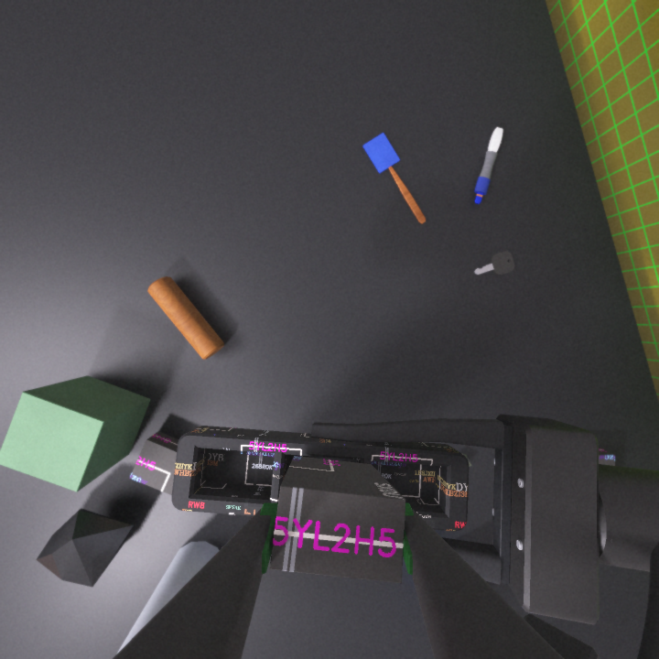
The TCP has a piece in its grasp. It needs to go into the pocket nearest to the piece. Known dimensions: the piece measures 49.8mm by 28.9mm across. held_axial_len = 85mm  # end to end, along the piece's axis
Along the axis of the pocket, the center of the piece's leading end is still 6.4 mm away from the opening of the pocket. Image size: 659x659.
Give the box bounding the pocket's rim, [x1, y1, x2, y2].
[280, 455, 361, 508]
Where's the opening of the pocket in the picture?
(321, 481)
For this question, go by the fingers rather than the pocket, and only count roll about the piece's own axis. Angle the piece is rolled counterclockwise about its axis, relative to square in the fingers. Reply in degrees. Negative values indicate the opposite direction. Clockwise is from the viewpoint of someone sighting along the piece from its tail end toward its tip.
-6
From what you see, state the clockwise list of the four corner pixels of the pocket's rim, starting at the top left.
(284, 455), (361, 460), (358, 508), (280, 502)
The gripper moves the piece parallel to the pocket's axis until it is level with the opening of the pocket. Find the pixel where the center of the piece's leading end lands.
(330, 480)
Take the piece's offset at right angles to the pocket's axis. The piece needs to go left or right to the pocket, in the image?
Left
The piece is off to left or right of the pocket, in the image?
Right
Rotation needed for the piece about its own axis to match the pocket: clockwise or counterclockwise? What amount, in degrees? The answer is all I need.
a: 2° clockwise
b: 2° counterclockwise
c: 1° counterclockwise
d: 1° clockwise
b
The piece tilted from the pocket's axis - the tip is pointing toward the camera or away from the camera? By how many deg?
8° away
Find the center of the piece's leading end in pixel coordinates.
(330, 484)
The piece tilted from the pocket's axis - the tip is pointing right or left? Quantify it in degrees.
2° left
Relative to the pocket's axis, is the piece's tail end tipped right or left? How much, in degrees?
2° right
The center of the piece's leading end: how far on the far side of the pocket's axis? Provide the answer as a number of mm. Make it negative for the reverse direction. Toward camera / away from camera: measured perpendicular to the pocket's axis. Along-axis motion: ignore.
-0.6
